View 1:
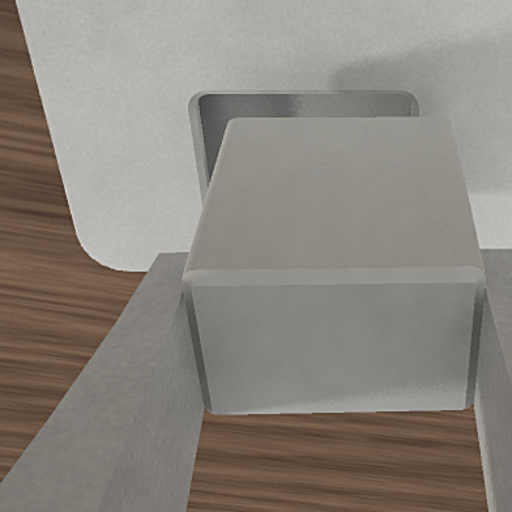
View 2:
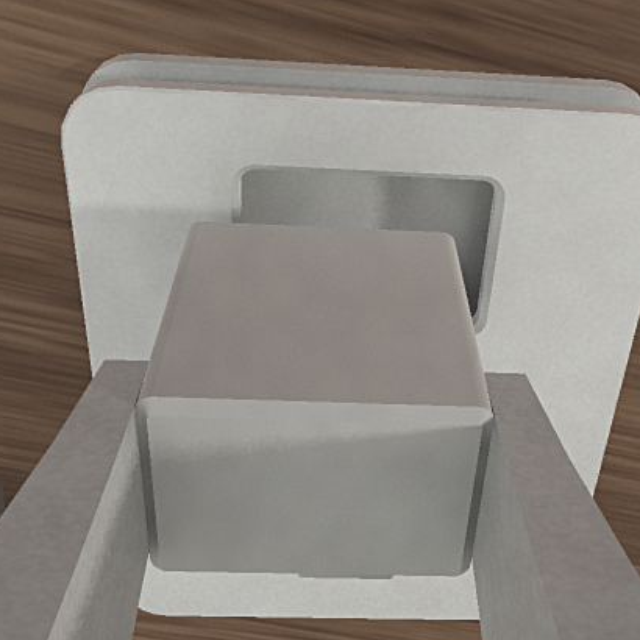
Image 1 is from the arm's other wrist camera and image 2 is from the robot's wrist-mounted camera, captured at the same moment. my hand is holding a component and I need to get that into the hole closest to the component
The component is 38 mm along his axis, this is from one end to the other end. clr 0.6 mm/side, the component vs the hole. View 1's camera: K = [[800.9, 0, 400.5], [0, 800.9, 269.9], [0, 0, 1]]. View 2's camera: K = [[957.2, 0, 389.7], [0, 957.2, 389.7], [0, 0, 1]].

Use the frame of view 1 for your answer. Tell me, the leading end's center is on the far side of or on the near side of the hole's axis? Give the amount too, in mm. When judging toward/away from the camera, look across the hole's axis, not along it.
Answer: 2 mm to the near side
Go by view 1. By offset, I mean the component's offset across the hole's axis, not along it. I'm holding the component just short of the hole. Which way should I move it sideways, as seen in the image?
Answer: Left.
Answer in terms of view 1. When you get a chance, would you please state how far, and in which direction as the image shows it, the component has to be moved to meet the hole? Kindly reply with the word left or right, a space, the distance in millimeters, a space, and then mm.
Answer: left 6 mm
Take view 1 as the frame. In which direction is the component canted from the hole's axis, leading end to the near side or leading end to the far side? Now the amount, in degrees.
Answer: 0.7 deg to the near side
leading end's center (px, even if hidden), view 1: (342,179)
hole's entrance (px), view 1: (307,162)
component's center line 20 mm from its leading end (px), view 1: (340,256)
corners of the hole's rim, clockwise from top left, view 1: (193,96), (413,96), (409,221), (211,223)
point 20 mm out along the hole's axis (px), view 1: (300,230)
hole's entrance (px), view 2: (365,257)
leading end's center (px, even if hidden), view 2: (320,300)
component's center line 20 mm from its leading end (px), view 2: (317,390)
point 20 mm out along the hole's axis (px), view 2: (369,337)
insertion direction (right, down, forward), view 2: [-0.04, -0.58, 0.81]
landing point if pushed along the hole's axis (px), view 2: (321,267)
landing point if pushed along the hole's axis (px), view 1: (343,152)
